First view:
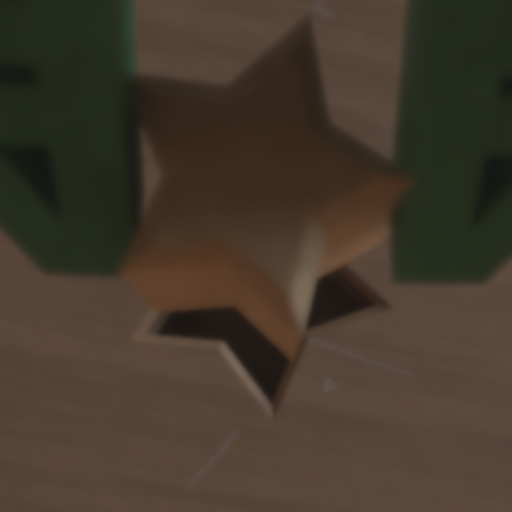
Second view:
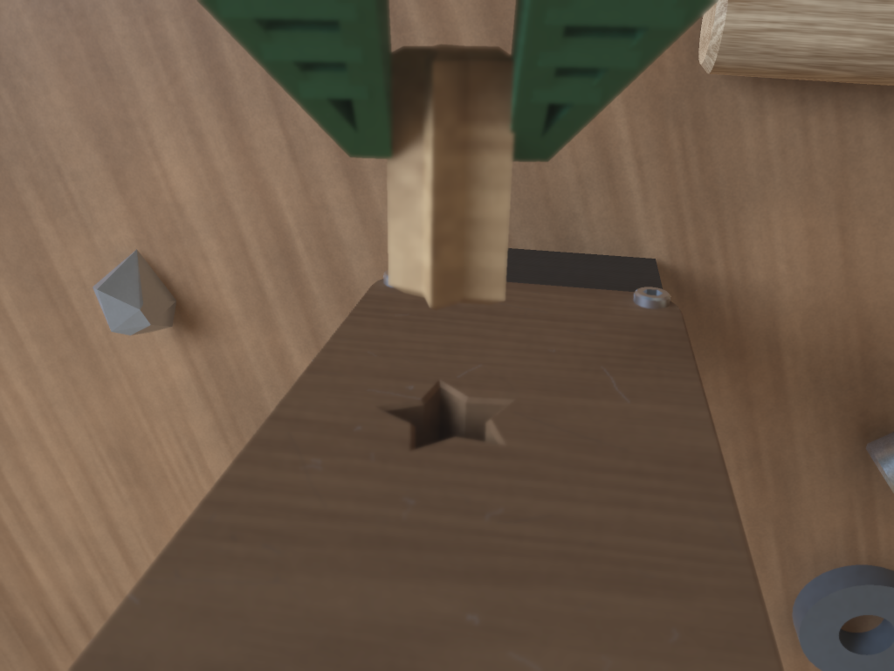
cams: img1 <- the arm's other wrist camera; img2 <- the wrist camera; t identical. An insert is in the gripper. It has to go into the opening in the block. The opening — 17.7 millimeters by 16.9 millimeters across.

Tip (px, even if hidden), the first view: (256,241)
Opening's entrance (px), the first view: (255,280)
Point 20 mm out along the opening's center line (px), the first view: (254,254)
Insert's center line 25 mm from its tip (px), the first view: (254,186)
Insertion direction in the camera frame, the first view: [0.00, -0.14, 0.99]
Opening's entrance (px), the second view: (449,414)
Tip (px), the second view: (451,293)
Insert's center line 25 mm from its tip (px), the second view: (456,87)
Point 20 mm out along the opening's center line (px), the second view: (452,277)
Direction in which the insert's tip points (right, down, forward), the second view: [-0.02, 0.91, 0.41]
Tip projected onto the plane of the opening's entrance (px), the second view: (448,418)
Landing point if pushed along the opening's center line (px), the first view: (257,267)
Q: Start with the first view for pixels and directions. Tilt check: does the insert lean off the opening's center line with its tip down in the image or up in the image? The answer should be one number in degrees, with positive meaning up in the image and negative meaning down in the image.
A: -0.3
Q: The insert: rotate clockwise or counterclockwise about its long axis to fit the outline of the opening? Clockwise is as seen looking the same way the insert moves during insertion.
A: Clockwise
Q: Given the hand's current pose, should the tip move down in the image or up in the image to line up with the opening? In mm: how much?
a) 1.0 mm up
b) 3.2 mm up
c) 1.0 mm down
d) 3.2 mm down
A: c
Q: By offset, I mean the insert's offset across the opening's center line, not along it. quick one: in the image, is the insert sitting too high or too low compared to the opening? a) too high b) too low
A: a
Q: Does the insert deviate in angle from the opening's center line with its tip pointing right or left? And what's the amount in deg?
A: 0.0°
